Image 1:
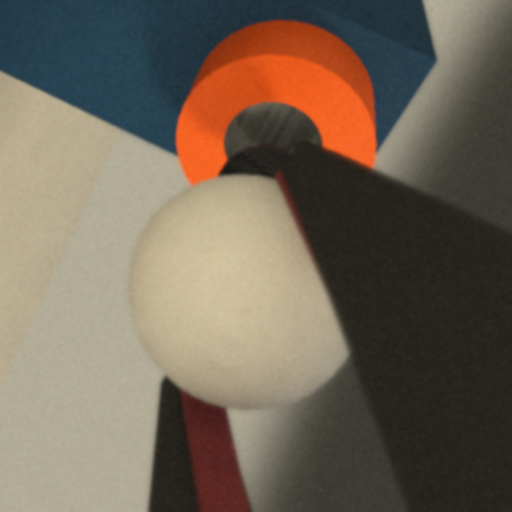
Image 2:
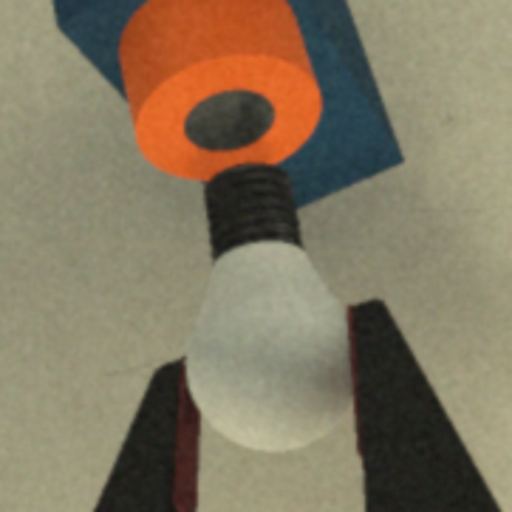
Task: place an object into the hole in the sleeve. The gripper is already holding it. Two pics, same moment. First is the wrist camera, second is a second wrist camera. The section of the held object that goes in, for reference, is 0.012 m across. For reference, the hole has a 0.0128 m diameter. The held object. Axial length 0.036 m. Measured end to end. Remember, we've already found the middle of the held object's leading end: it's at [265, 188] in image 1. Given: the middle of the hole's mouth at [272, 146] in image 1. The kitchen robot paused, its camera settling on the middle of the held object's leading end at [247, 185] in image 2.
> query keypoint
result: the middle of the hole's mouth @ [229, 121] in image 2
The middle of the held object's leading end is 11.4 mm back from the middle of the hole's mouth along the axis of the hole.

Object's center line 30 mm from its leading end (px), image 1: [236, 314]
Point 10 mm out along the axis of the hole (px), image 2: [245, 178]
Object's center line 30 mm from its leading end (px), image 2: [280, 396]
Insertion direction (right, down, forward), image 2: [-0.25, -0.83, 0.50]
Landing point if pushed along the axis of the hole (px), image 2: [229, 120]
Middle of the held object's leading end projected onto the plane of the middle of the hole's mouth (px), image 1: [273, 148]
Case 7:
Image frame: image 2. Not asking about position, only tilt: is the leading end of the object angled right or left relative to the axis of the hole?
Right
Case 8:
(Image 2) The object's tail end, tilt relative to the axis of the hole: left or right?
Left
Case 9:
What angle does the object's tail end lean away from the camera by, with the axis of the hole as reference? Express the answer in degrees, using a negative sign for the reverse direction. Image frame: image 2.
4
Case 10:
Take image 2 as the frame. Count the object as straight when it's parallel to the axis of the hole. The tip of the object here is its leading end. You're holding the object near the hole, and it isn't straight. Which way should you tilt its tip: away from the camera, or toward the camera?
away
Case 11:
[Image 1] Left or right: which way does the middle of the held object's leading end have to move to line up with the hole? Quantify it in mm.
Left, 0.2 mm
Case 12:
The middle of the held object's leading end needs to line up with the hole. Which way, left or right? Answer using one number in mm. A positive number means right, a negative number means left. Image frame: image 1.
-0.2
